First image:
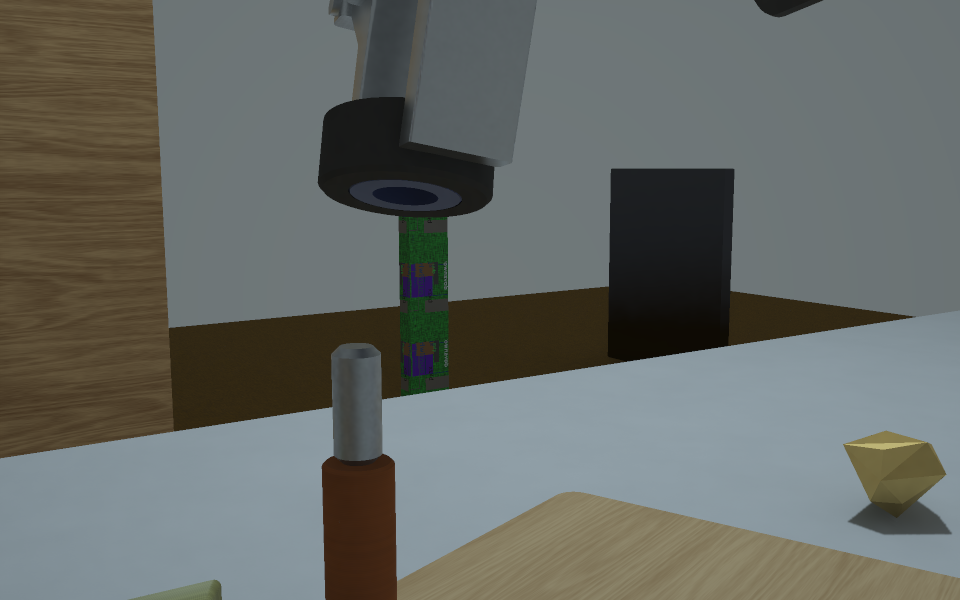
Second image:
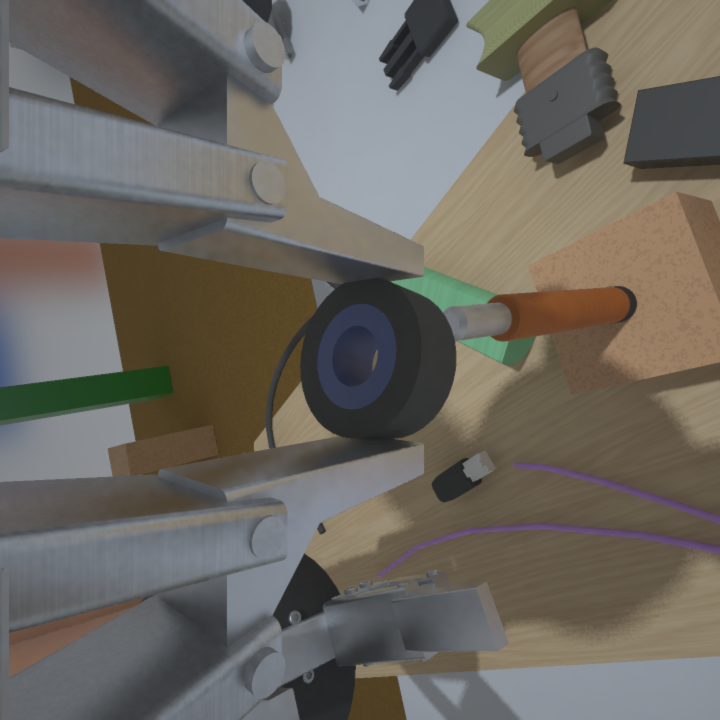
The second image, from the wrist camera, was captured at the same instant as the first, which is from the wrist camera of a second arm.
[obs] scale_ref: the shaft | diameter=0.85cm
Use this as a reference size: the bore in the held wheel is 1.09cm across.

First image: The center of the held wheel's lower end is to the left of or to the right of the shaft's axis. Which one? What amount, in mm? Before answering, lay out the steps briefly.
Leading end at (405, 196), shaft at (355, 345)
Gap along the axis ≈ 25.6 mm
Pushed straight on, it lands at (407, 349)
Its miss has a component of 51.4 px right
Scale that way ≈ 5.91 px/mm
Offset = 51.4 / 5.91 = 8.7 mm
Answer: 8.7 mm right
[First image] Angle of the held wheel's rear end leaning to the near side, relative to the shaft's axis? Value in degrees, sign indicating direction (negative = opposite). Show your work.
If it were straight, the held wheel would be seen about 88° from end-on
It's seen about 106° from end-on
Its rear end leans 106 - 88 = 18° to the far side, so its leading end points to the near side
Answer: -18
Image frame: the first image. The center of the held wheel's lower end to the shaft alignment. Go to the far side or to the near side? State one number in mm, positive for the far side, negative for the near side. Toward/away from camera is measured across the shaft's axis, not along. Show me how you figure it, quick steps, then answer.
The first image: leading end at (405, 196), shaft at (355, 345)
The second image: leading end at (393, 364), shaft at (449, 324)
Let g be the gap along the axis, d the offset away from the first image's camera, and s the offset to the right in the first image
s ≈ 8.7 mm
In the first image it looks 24.4 mm out along the axis: 0.98 g + 0.19 d - 0.01 s = 24.4
In the second image it looks 6.4 mm across the axis (down is positive): -0.95 d + 0.31 s = 6.4
Solving: g = 25.7 mm, d = -3.9 mm
Answer: 3.9
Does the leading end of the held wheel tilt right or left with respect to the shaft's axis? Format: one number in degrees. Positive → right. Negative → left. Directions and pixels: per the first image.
-5
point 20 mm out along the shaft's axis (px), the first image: (353, 229)
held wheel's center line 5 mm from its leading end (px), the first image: (407, 167)
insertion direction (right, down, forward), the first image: [0.00, 0.99, 0.14]
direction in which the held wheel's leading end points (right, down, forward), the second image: [0.67, 0.13, 0.73]
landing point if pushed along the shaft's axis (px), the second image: (476, 349)
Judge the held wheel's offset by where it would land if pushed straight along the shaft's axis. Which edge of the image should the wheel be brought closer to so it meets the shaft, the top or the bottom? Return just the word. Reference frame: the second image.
top
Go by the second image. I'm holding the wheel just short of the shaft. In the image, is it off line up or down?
down
